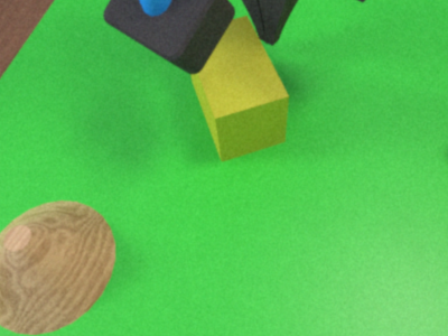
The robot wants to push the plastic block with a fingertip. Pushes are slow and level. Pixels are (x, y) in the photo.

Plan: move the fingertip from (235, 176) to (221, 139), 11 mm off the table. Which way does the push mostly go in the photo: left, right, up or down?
up

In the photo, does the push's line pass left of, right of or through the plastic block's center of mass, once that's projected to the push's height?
Left of it

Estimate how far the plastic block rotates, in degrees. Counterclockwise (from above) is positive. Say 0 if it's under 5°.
-18
